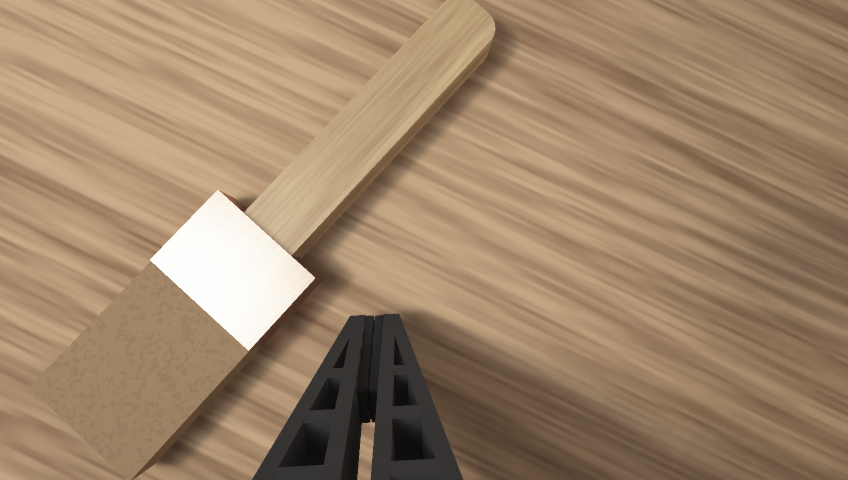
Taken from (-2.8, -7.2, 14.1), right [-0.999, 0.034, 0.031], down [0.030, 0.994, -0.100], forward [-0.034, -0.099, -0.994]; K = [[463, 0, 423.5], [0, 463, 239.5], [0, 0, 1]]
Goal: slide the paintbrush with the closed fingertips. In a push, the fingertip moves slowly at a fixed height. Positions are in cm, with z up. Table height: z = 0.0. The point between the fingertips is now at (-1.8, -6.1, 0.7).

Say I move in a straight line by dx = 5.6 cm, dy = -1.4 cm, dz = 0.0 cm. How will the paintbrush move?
It slides, and turns clockwise by about 25° (seen from above).

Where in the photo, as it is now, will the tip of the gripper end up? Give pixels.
(174, 285)

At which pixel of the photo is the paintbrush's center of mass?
(269, 240)
